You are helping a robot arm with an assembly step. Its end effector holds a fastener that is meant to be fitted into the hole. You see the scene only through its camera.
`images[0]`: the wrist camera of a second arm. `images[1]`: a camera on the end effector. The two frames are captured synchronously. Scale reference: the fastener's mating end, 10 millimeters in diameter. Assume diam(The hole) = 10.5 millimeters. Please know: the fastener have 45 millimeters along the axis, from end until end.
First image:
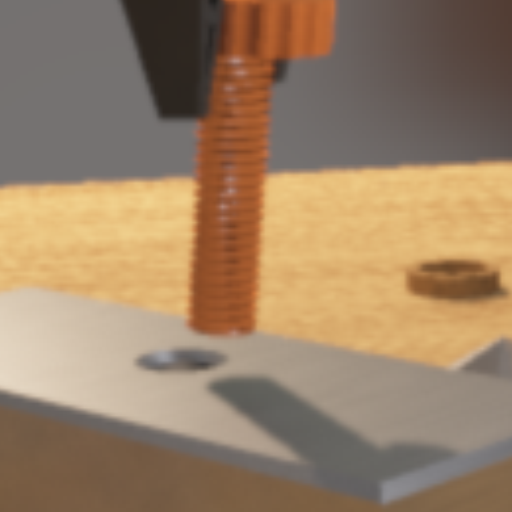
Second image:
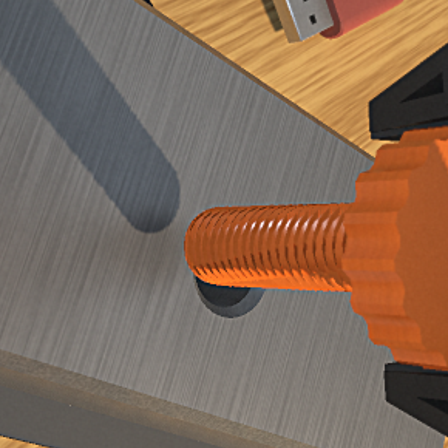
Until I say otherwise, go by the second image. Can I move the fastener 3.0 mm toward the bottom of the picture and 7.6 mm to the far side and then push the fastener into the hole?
No. Swing the fastener's back end 5 deg to the far side, pivoting on its tip. Then make that move, and push it straight in.
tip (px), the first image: (221, 328)
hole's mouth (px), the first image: (181, 360)
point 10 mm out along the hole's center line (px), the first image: (178, 289)
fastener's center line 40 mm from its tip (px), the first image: (239, 29)
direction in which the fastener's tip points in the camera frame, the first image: [-0.06, 0.95, 0.31]
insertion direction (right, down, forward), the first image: [0.03, 0.96, 0.28]
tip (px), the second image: (215, 246)
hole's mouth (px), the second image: (232, 269)
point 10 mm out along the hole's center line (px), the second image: (283, 269)
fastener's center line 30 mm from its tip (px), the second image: (377, 247)
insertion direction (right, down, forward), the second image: [-0.79, 0.00, 0.61]
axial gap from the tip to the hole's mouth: 5.8 mm
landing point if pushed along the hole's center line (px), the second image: (187, 246)
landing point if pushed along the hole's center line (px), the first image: (222, 369)
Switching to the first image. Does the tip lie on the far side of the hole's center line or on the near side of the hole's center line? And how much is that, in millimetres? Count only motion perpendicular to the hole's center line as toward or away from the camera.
near side, 6.0 mm
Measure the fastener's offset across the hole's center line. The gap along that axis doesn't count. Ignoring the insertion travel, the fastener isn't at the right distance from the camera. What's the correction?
Move it farther from the camera.
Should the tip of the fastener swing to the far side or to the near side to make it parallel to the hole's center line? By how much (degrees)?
near side, 2 deg
